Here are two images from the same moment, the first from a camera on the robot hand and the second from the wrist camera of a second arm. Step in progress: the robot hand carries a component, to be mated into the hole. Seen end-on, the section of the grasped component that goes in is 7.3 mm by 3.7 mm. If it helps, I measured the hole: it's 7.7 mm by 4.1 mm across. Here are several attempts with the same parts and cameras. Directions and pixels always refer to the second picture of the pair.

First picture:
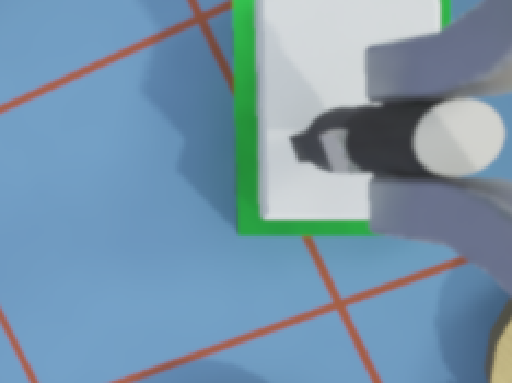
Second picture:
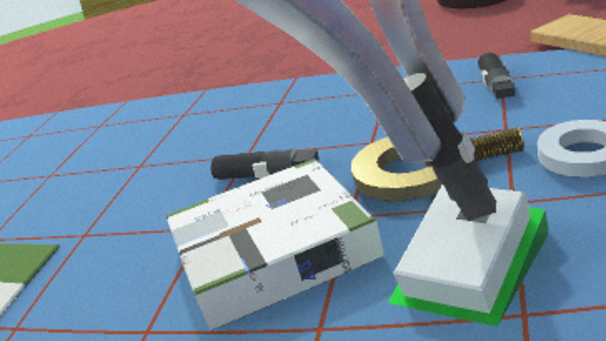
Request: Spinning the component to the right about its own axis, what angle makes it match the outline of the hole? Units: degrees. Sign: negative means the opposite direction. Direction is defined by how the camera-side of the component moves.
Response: -19
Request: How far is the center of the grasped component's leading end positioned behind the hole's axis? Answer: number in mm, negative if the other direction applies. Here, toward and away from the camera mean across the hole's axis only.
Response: -2.0
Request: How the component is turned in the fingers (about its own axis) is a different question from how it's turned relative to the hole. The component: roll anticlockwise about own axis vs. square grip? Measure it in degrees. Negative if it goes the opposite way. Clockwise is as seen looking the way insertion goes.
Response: +19
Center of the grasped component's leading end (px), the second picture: (482, 211)
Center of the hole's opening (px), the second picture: (473, 214)

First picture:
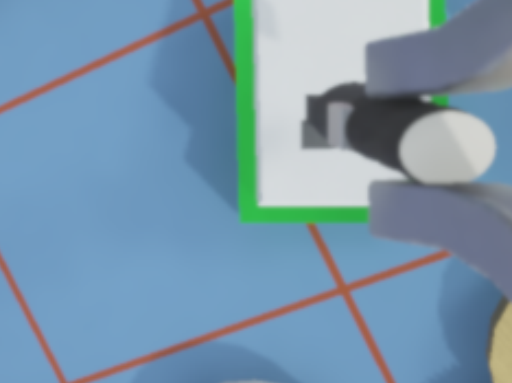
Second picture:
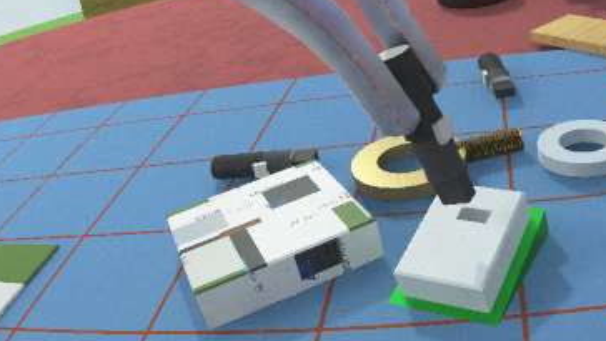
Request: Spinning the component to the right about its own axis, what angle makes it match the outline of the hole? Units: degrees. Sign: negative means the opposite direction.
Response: 0
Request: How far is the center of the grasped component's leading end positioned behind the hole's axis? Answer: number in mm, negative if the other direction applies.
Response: -2.8
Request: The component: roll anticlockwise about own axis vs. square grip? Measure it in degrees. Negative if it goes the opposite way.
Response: +1
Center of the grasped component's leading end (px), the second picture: (459, 199)
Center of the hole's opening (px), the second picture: (473, 214)

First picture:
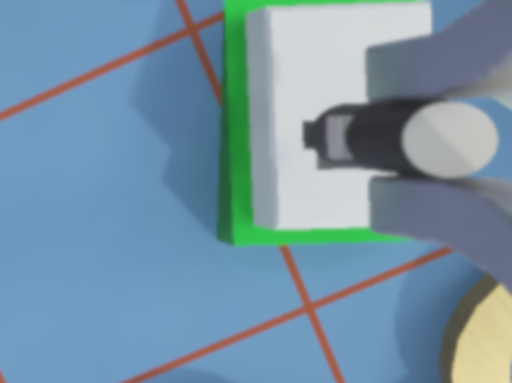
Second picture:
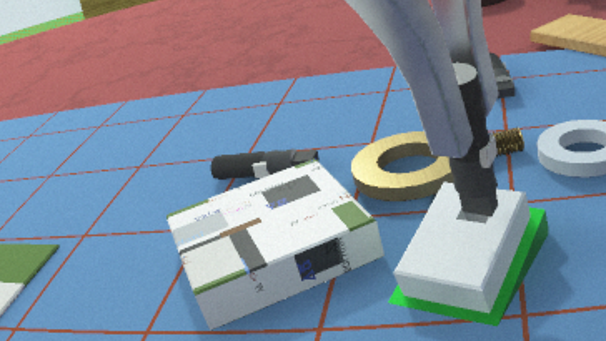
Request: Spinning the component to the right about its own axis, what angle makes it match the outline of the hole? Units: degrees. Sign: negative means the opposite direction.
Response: +1
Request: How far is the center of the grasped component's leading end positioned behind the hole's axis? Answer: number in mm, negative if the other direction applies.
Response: -4.4
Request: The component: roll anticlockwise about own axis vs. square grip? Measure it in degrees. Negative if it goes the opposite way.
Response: 0
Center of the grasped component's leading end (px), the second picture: (480, 208)
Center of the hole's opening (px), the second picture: (473, 214)
